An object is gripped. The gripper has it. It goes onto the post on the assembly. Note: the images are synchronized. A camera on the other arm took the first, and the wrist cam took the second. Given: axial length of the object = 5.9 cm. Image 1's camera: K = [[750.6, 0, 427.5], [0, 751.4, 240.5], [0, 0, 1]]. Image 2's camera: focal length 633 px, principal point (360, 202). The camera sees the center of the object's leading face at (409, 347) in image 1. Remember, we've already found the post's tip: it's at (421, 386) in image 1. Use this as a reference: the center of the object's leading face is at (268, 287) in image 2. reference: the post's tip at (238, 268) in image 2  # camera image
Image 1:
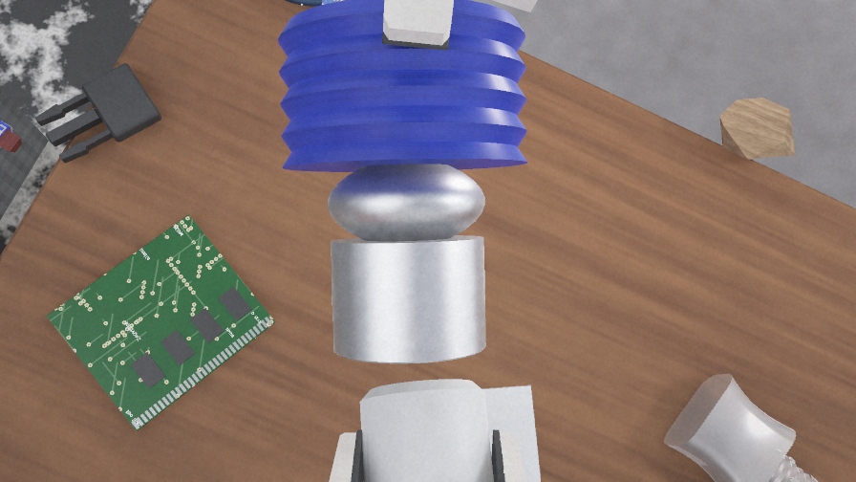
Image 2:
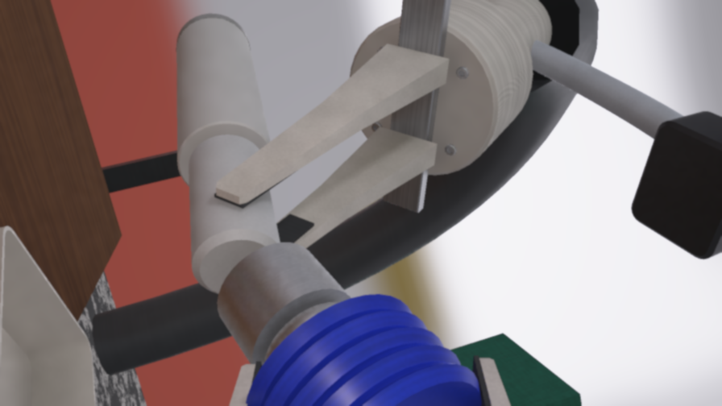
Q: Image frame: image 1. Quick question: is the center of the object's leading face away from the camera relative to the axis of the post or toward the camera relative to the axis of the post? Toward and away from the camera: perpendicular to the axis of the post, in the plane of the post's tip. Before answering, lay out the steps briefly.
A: Image 1: leading end at (409, 347), post at (421, 386)
Image 2: leading end at (268, 287), post at (238, 268)
Let g be the gap along the axis, d the offset away from image 1's camera, and s the offset to the right in image 1
s ≈ -1.6 mm
In image 1 it looks 7.2 mm out along the axis: 0.99 g - 0.11 d = 7.2
In image 2 it looks 6.9 mm across the axis (right is positive): -1.0 d + 0.04 s = 6.9
Solving: g = 6.5 mm, d = -7.0 mm
Answer: Toward

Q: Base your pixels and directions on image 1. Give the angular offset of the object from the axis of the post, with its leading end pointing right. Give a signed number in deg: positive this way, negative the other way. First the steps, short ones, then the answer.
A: Leading end at (409, 347)
50 mm back along its center line: (403, 75)
If it were straight, that would be at (391, 105)
The difference has a component of 13.4 px right
At about 5.16 px/mm, that's 13.4 / 5.16 = 2.6 mm
Its rear end leans asin(2.6 / 50) = 3° that way, so its leading end points left
Answer: -3

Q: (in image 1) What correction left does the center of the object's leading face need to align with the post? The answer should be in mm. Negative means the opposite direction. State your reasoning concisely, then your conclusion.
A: Leading end at (409, 347), post at (421, 386)
Gap along the axis ≈ 6.5 mm
Pushed straight on, it lands at (412, 383)
Its miss has a component of 8.6 px left
Scale that way ≈ 5.33 px/mm
Offset = 8.6 / 5.33 = 1.6 mm
Answer: -1.6

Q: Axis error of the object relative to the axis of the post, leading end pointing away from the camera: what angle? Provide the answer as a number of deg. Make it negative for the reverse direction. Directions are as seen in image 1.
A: 20
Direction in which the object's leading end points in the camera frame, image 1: [0.02, 1.00, 0.05]
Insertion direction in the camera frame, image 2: [-0.23, -0.60, 0.77]
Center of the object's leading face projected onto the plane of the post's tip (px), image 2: (265, 270)
